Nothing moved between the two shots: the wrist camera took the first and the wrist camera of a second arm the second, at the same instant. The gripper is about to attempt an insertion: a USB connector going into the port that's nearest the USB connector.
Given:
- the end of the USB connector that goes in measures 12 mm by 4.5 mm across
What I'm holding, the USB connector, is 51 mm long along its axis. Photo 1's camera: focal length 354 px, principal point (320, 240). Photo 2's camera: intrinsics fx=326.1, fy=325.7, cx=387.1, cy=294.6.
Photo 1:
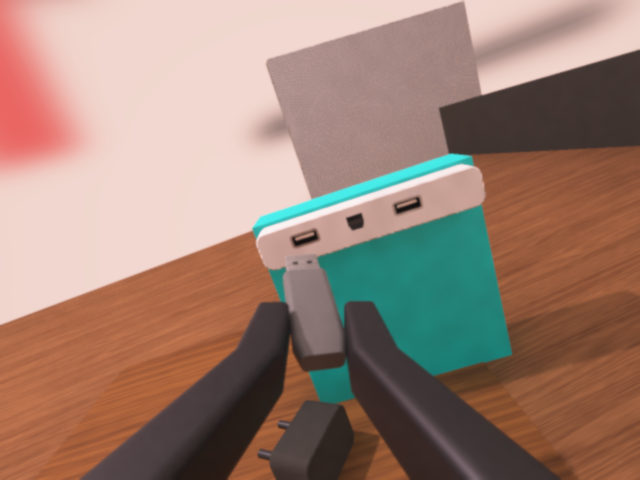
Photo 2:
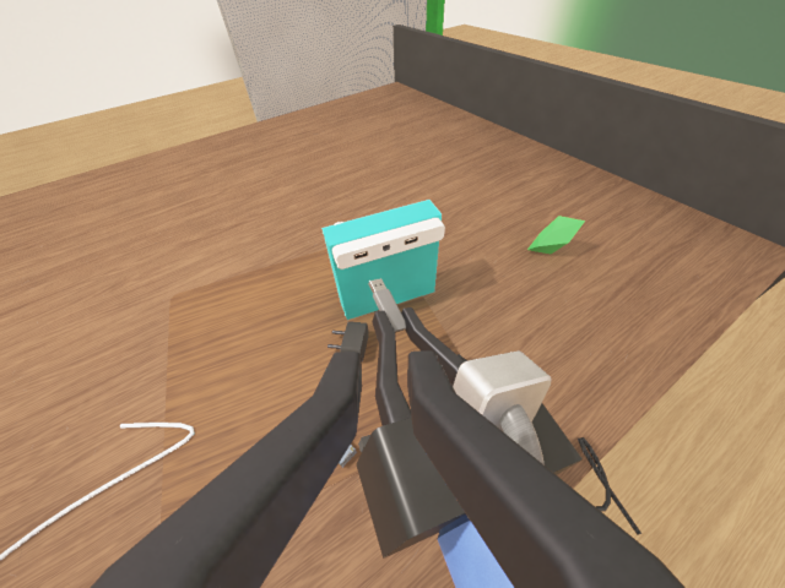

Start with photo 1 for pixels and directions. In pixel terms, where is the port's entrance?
(305, 238)
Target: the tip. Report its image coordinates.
(300, 259)
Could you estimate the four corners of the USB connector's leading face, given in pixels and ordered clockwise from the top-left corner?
(285, 255), (315, 253), (315, 263), (285, 265)
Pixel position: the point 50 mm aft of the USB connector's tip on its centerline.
(322, 359)
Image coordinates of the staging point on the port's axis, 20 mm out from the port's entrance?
(303, 250)
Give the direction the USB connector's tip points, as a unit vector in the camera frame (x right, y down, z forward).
[-0.17, -0.49, 0.86]
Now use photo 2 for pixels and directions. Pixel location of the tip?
(374, 281)
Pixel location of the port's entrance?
(361, 255)
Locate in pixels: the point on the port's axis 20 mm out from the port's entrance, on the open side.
(367, 268)
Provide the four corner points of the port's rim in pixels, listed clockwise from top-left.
(354, 255), (366, 251), (367, 255), (355, 259)
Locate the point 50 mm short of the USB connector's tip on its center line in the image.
(399, 329)
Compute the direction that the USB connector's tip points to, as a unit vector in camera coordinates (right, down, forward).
[-0.42, -0.83, 0.37]
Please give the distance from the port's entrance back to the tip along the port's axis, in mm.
40.5 mm
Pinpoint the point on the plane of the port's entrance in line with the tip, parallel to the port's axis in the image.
(361, 252)
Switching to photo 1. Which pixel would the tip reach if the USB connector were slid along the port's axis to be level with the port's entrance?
(303, 232)
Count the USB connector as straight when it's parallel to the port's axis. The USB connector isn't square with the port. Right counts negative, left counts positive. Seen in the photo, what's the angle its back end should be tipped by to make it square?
10.5°
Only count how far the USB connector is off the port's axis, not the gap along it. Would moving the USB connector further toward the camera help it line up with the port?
No
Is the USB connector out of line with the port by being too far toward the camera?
Yes
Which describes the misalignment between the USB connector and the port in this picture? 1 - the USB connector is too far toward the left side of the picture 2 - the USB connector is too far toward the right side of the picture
1
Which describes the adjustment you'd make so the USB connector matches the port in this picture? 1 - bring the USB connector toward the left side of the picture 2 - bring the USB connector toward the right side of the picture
2
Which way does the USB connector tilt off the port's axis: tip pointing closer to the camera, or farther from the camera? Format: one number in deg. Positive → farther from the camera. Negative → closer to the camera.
-12.5
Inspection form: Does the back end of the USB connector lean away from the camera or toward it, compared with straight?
The back end leans 12.5° away from the camera.
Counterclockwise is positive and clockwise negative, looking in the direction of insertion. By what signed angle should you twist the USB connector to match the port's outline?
+18.0°
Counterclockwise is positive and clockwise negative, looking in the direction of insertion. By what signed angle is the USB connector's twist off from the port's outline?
-18.0°
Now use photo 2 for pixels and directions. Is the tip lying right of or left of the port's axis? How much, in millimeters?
right, 1.0 mm
